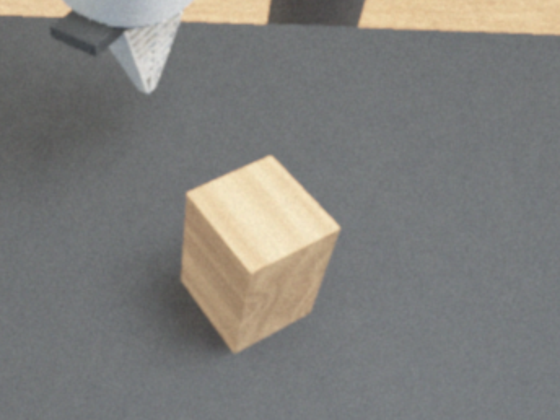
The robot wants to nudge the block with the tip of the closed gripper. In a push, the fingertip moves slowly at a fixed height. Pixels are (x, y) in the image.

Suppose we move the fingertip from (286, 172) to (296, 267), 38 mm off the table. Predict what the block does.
It slides, and turns clockwise by about 30° (seen from above).

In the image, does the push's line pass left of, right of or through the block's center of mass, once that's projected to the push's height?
Right of it

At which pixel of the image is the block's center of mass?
(252, 256)

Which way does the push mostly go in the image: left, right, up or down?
down
